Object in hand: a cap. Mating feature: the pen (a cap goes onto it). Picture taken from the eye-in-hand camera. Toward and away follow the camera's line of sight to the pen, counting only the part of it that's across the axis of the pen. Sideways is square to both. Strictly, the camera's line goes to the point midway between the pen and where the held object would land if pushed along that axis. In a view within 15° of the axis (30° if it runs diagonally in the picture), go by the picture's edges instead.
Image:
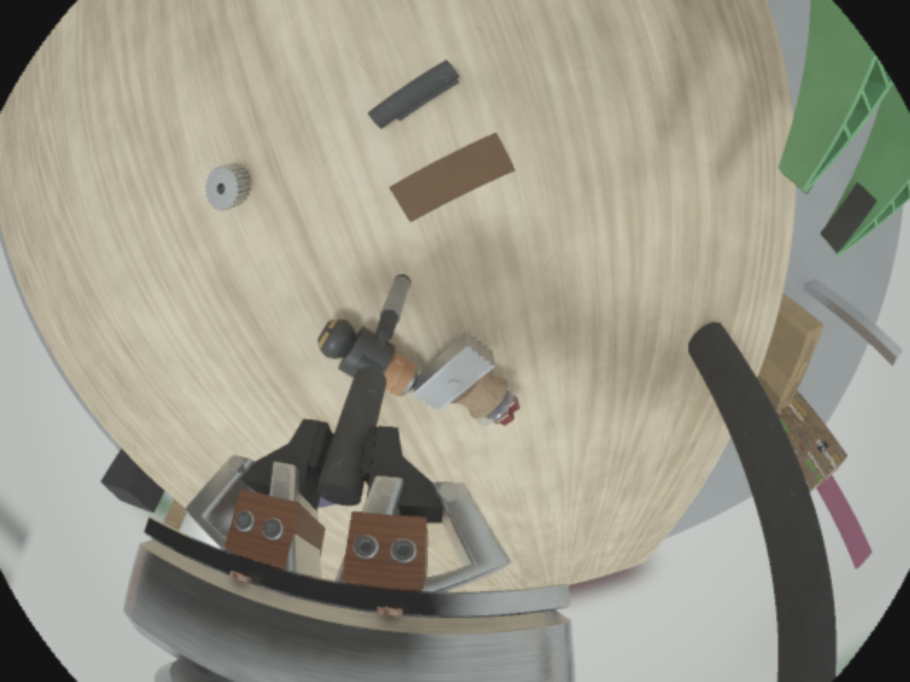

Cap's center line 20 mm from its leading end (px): [358, 420]
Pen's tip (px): [380, 345]
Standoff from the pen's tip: 22 mm
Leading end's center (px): [370, 379]
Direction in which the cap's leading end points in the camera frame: [-0.01, -0.55, 0.83]
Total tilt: 0.1°
